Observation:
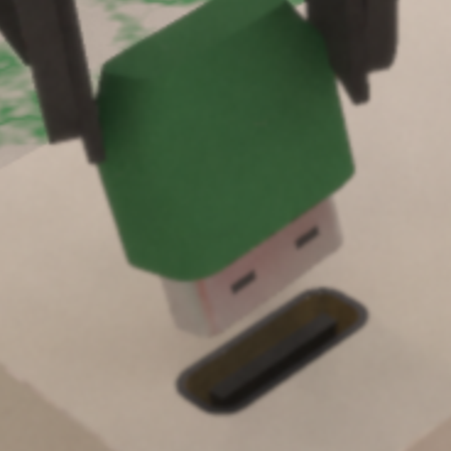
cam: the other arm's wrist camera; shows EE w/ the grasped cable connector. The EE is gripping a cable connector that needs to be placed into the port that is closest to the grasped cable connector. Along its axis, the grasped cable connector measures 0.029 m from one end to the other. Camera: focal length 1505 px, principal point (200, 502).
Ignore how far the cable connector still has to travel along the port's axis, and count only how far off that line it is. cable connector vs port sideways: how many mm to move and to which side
0.9 mm, right

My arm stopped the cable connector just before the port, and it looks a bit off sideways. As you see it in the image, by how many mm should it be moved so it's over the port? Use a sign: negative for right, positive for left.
-0.9 mm

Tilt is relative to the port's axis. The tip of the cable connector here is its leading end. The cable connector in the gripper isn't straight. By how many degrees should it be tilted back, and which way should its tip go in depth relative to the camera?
8°, tip away from the camera

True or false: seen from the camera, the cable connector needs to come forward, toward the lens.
True

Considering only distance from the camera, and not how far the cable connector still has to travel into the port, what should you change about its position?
Move it closer to the camera

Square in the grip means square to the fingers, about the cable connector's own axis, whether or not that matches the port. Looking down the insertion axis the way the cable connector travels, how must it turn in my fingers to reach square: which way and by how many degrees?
Clockwise, 31 degrees

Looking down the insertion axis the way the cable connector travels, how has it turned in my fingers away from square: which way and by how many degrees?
Counterclockwise, 31 degrees

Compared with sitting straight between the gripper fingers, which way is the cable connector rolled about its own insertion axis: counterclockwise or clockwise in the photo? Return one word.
counterclockwise

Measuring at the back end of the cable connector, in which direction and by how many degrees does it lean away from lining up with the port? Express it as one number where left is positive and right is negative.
+9°

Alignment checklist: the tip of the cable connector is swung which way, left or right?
right
